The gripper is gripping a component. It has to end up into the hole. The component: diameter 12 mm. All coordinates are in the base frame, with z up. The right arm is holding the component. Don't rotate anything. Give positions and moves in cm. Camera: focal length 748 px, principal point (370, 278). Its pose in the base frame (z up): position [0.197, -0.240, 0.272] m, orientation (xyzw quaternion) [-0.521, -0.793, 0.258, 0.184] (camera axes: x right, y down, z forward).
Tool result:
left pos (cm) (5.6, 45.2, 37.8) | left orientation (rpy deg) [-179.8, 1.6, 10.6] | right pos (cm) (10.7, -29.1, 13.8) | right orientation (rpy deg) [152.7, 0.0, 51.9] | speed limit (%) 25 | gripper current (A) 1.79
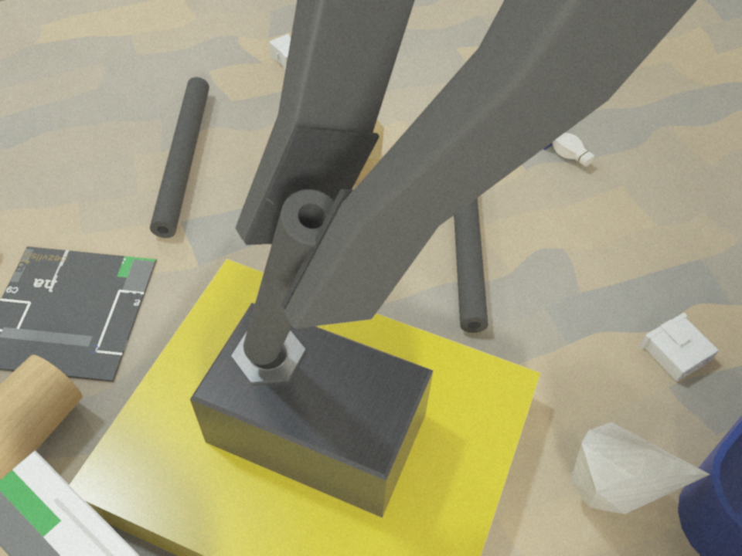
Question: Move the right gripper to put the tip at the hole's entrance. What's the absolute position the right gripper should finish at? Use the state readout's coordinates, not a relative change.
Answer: (10.4, -29.1, 12.9)

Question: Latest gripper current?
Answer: 1.79 A
